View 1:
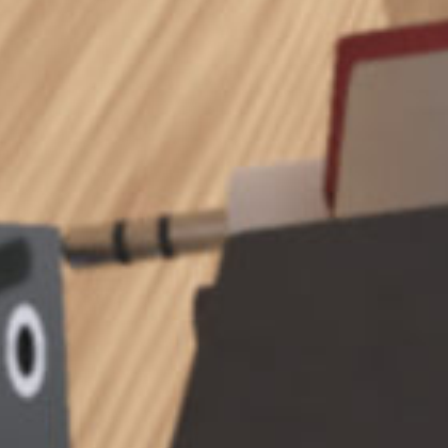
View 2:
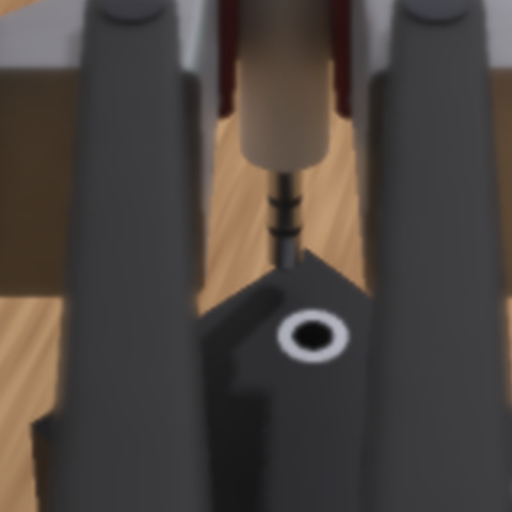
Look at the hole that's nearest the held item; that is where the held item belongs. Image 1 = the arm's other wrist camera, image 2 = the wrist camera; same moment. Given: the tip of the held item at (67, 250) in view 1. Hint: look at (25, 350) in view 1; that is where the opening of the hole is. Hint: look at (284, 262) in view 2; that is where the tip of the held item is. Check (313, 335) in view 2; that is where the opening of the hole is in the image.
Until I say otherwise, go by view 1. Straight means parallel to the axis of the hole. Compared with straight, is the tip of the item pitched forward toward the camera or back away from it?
The tip is pitched forward toward the camera.

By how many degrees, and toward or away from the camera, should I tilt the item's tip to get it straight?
2.9 degrees, away from the camera.

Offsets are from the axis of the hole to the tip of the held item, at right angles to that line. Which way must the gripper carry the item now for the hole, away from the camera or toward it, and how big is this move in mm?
Toward the camera, 3 mm.

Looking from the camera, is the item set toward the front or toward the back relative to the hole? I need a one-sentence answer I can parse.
It is set toward the back.

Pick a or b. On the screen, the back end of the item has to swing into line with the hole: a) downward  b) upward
a

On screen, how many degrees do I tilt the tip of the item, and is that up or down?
3.1°, up

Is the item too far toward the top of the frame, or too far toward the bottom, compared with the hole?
Too far toward the top

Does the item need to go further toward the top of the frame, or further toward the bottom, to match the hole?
Further toward the bottom

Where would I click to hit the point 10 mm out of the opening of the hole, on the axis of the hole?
(151, 342)

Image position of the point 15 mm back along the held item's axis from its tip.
(256, 225)

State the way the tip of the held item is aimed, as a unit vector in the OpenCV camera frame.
[-0.98, 0.13, 0.12]

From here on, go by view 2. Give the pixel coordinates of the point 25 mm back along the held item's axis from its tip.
(284, 48)

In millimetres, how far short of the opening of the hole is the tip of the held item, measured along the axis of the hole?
3 mm

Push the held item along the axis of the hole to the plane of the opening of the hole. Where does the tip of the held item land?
(284, 281)

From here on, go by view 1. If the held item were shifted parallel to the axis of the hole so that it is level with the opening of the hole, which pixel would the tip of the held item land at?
(36, 252)

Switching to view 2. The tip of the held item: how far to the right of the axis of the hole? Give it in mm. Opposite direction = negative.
-3

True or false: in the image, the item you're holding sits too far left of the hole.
True
